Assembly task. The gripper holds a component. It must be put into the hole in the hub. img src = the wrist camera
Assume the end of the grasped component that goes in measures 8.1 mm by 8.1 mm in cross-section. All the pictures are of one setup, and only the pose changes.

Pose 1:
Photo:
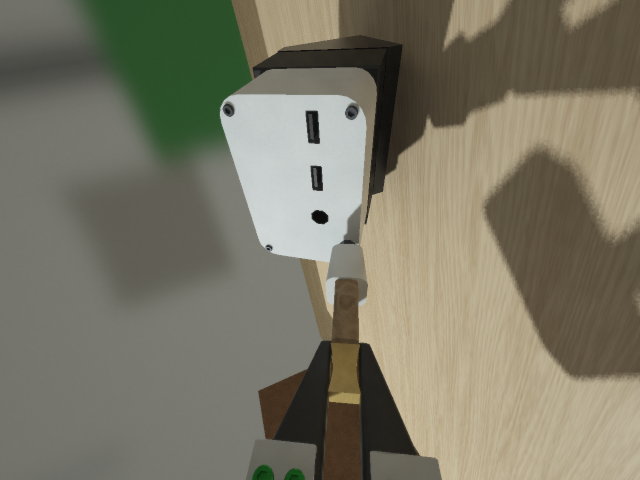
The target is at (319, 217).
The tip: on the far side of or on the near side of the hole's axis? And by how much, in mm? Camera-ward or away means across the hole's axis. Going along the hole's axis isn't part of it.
far side, 11.1 mm

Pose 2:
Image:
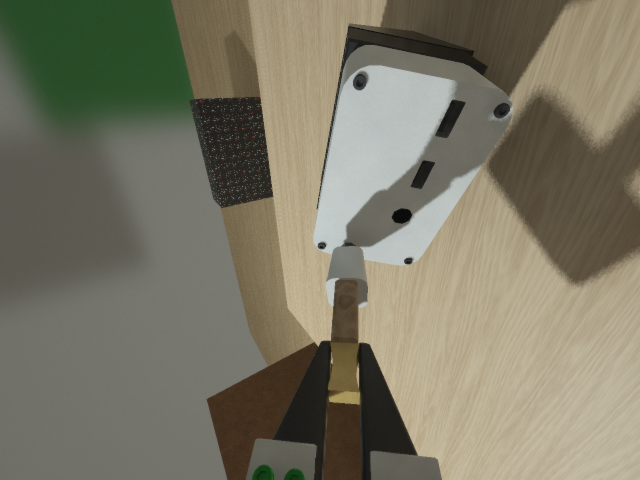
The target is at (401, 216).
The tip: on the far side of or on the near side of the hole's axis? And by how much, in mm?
far side, 16.4 mm

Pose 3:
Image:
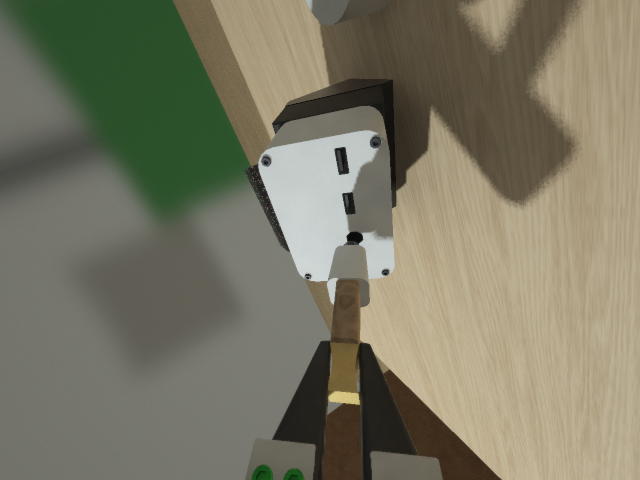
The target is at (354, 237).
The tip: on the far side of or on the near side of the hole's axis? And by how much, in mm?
far side, 0.1 mm

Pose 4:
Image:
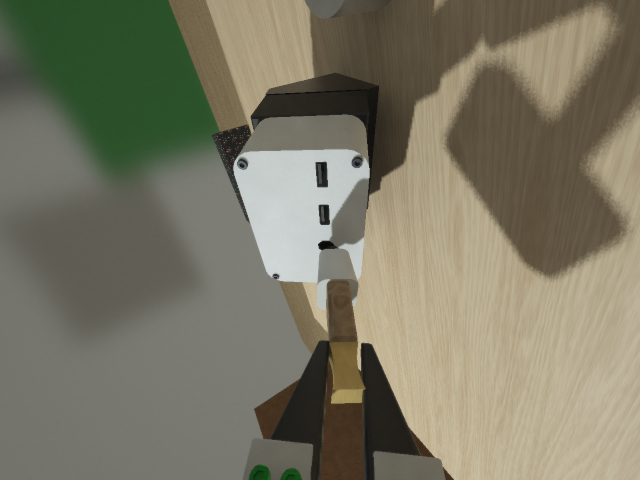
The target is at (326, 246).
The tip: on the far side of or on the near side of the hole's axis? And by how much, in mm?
near side, 0.6 mm

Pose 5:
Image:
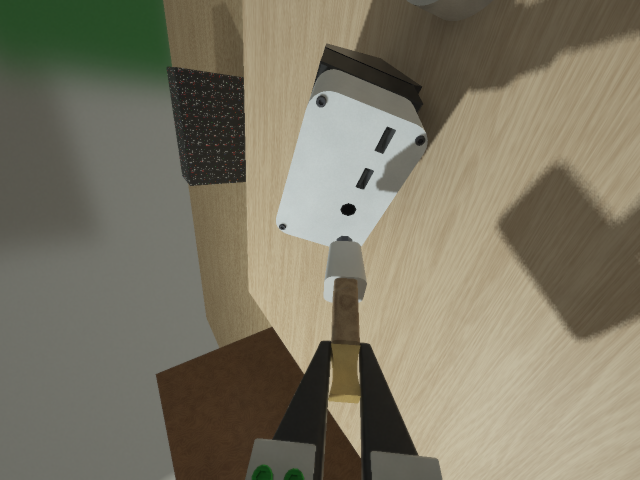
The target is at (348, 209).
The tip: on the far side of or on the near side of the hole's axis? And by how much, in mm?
near side, 0.7 mm

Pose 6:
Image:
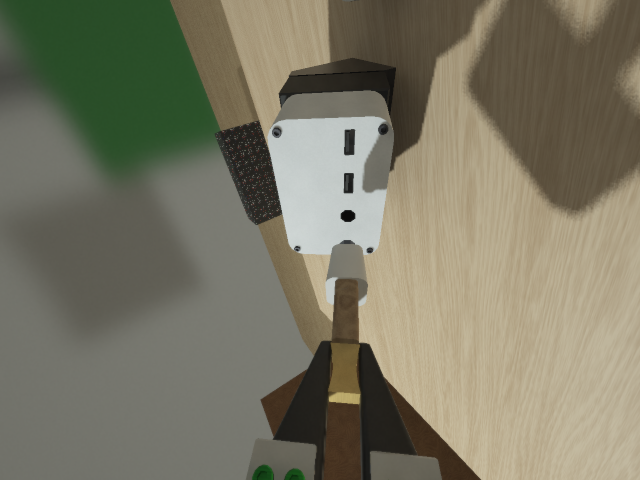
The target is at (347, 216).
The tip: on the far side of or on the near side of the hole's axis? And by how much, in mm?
0.0 mm

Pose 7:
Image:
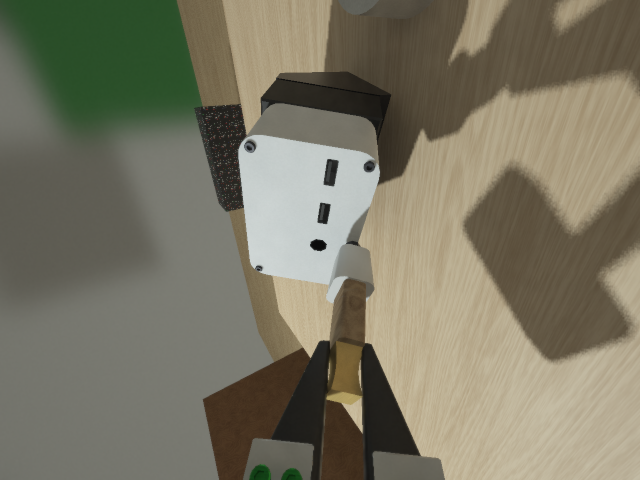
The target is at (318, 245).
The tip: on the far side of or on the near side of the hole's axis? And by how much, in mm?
near side, 2.7 mm

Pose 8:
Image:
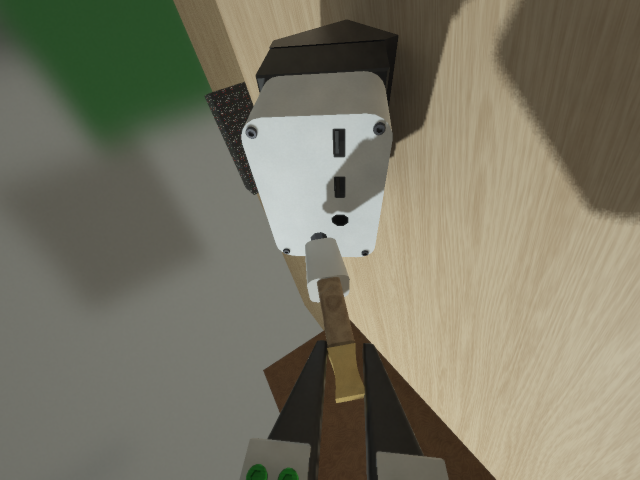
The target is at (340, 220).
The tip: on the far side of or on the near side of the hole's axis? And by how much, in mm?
far side, 1.7 mm
